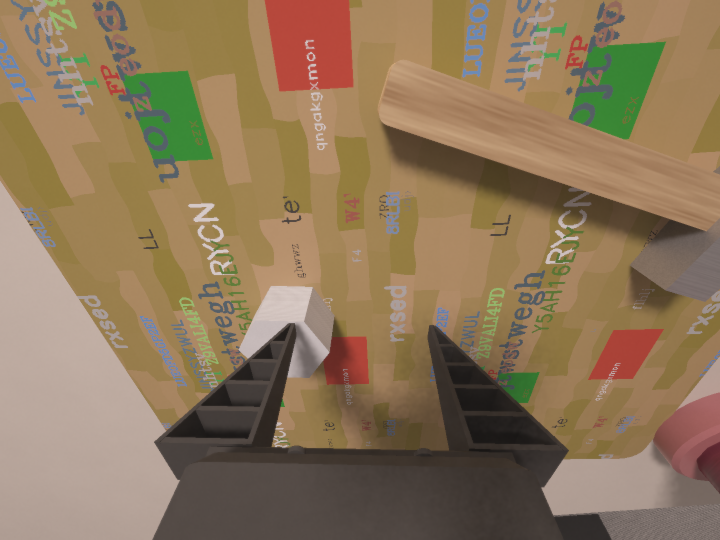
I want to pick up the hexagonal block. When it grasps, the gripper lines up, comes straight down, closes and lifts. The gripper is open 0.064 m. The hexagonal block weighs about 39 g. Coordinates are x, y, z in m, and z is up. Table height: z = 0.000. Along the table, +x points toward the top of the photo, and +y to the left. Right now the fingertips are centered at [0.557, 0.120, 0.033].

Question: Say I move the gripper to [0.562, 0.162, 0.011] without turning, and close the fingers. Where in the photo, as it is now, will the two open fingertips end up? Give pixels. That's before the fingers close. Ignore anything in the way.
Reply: [224, 293] and [344, 295]

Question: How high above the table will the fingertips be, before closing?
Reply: 0.011 m

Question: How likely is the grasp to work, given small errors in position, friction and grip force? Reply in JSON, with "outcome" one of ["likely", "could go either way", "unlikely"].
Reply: {"outcome": "could go either way"}
